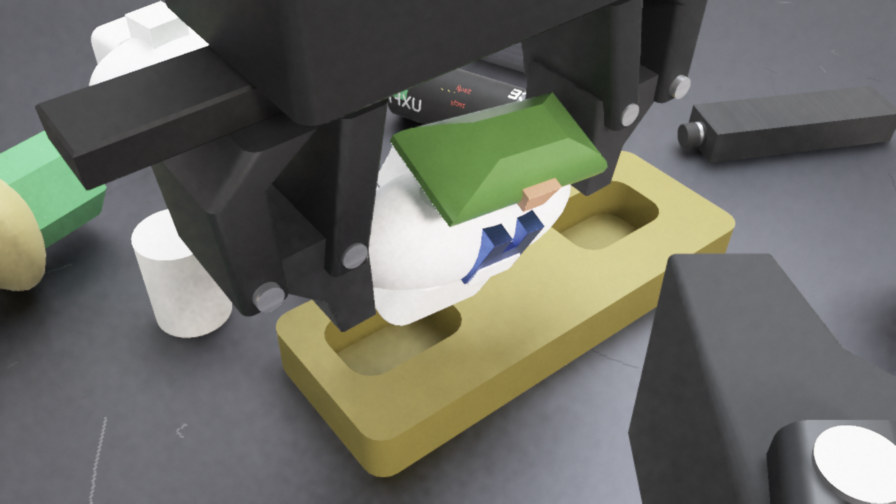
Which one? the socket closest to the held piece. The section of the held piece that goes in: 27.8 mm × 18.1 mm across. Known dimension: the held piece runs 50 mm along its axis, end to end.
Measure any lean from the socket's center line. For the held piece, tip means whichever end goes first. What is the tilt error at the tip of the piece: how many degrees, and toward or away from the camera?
13° away from the camera
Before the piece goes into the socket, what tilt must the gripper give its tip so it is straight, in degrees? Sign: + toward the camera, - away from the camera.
+13°
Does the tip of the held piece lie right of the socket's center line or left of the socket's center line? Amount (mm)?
right, 6 mm
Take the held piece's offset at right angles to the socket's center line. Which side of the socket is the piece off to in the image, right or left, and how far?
Right, 6 mm
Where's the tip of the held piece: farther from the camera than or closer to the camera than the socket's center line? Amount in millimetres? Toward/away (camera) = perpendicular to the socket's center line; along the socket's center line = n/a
closer, 3 mm
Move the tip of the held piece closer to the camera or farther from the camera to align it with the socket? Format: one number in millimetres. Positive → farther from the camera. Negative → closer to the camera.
3
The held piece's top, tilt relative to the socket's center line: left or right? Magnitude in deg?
right, 21°
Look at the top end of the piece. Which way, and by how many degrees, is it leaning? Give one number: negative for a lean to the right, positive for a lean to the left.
-21°
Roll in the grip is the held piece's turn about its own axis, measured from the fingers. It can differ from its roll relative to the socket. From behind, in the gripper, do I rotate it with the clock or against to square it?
against
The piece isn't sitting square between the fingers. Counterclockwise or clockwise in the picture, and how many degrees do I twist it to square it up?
Counterclockwise, 2°
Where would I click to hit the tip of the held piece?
(417, 278)
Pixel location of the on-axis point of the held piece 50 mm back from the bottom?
(521, 130)
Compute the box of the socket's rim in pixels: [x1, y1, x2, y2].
[325, 281, 461, 375]
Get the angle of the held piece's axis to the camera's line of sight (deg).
39°
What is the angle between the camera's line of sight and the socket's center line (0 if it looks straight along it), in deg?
43°
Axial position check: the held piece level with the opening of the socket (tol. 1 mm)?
no
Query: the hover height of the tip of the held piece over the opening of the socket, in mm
18 mm
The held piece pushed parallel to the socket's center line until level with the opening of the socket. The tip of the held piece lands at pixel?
(418, 334)
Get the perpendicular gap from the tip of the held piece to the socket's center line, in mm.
6 mm
